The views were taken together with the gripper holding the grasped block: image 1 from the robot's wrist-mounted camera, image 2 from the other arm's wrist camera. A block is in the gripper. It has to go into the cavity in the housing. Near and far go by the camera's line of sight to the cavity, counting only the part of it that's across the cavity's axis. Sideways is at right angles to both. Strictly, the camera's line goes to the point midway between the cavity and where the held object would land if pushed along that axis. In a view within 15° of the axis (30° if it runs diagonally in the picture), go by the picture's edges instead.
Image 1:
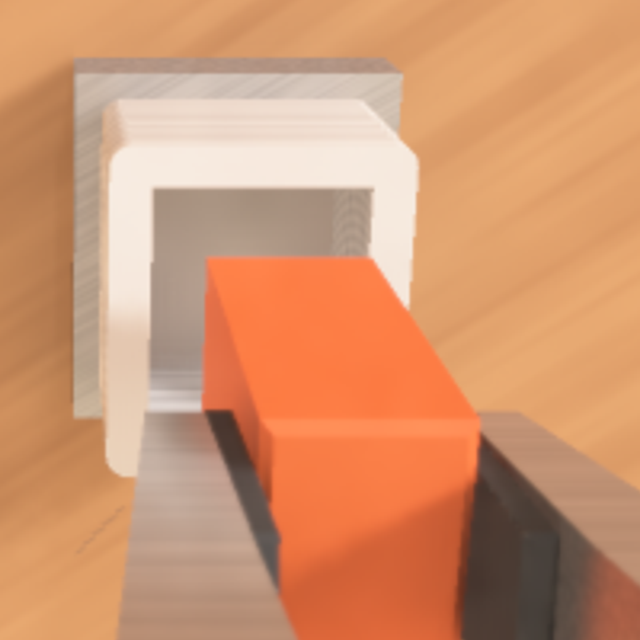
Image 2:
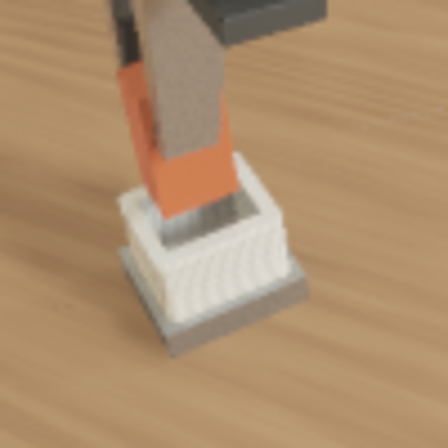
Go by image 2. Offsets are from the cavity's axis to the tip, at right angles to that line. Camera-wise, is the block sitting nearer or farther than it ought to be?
nearer
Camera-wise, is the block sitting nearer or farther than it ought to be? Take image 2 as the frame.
nearer
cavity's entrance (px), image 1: (257, 316)
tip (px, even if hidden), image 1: (283, 357)
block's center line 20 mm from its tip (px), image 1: (319, 447)
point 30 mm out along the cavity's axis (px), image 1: (307, 444)
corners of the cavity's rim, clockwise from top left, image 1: (152, 187), (373, 187), (357, 439), (147, 439)
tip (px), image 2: (191, 189)
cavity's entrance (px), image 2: (198, 206)
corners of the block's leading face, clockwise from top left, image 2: (147, 186), (214, 160), (235, 191), (167, 219)
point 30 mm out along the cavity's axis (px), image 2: (179, 118)
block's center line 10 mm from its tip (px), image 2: (185, 159)
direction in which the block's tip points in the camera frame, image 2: [0.05, 0.69, 0.72]
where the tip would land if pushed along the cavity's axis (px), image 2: (195, 211)
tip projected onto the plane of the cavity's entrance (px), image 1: (271, 327)
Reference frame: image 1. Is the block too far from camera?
Yes
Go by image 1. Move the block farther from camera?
No
